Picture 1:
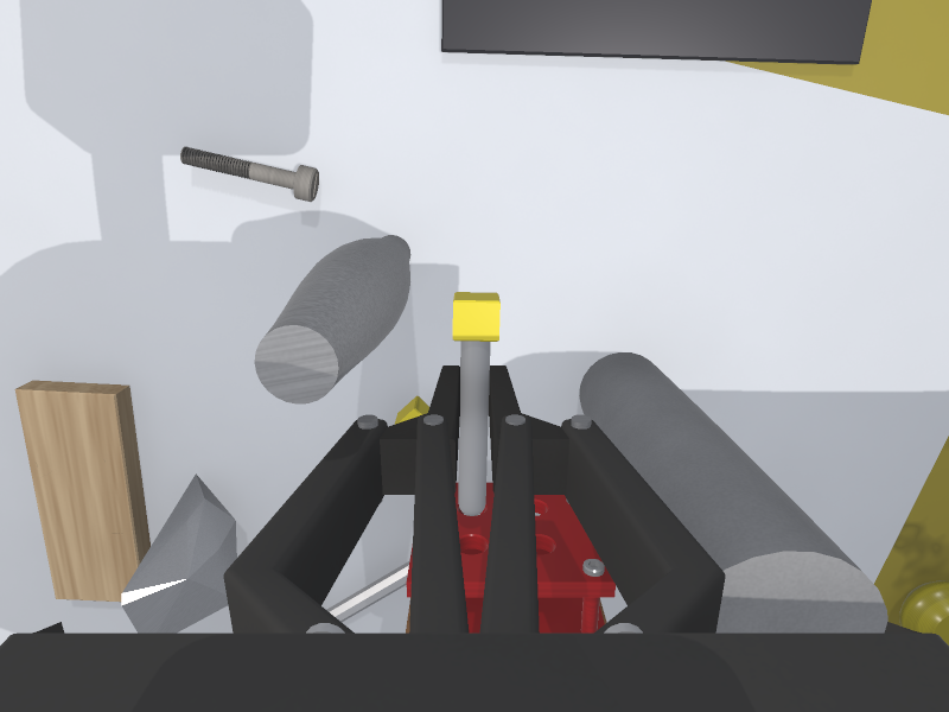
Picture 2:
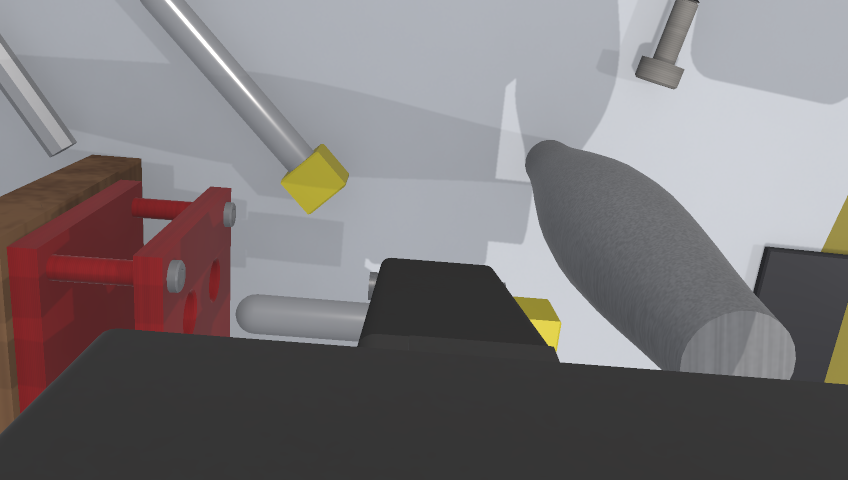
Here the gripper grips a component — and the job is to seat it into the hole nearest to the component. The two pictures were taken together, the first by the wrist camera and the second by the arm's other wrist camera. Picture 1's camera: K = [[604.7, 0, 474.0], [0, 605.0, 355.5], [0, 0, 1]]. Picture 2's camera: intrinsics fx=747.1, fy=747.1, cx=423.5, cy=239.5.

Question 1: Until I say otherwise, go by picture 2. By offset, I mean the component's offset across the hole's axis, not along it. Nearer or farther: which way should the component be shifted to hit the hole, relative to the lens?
Nearer
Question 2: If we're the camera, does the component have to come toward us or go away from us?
toward us
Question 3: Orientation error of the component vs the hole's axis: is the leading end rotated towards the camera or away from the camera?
Towards
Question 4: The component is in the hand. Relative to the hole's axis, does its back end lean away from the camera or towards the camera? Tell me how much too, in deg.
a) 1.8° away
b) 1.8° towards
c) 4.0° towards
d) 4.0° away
a
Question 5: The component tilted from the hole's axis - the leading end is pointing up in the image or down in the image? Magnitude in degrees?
Up, 0.5°
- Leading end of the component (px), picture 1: x=471, y=513
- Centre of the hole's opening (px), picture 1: x=471, y=544
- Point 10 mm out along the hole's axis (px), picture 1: x=471, y=516
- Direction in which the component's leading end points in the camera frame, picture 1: [-0.02, 0.96, 0.29]
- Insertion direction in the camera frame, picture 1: [0.00, 0.95, 0.31]
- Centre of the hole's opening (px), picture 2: x=190, y=314
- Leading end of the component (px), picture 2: x=236, y=312
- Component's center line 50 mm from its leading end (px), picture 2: x=462, y=330
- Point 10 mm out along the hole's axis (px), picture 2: x=237, y=317
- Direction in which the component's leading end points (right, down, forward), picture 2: [-0.99, -0.09, -0.08]
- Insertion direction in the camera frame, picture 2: [-1.00, -0.07, -0.05]
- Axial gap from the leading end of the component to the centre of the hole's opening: 9.2 mm
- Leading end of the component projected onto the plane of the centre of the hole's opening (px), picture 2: x=193, y=309
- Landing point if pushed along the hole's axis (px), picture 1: x=471, y=538
